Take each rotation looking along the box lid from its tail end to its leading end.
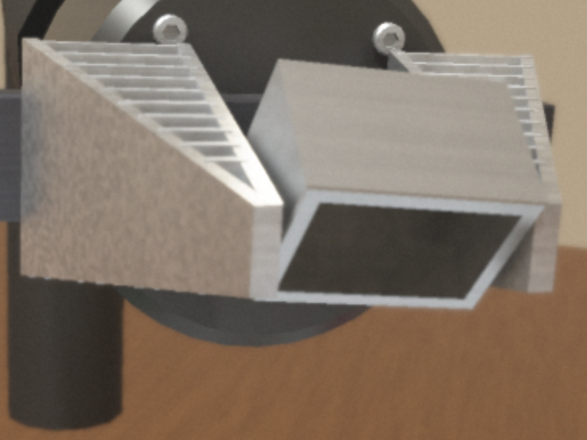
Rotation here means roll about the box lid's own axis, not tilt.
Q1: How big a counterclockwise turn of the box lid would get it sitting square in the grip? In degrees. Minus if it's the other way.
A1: -5
